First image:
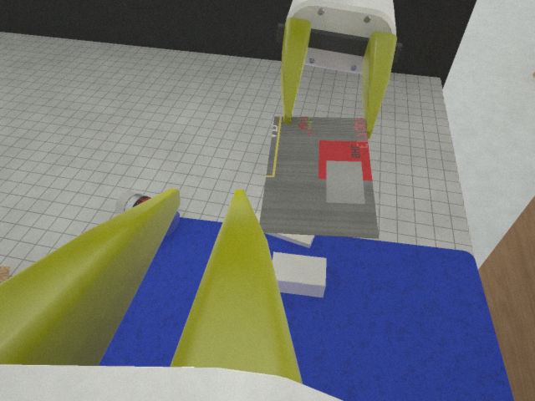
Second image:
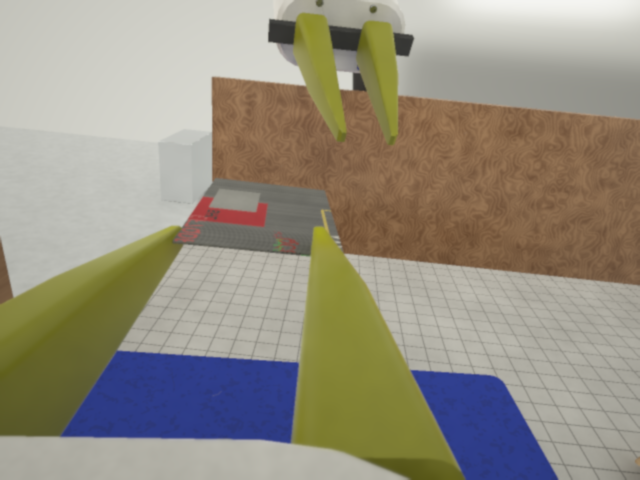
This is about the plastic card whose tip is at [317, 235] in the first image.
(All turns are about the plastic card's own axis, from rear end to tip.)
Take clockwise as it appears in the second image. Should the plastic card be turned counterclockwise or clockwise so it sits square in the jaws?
Counterclockwise
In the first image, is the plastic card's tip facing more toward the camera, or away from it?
Toward
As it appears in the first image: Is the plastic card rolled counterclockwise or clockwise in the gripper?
Counterclockwise
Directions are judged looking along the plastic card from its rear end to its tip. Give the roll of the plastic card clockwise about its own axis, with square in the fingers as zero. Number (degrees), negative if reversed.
7
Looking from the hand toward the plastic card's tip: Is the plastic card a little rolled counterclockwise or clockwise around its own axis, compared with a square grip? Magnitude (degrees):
7° clockwise
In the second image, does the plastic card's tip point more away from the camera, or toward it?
Away
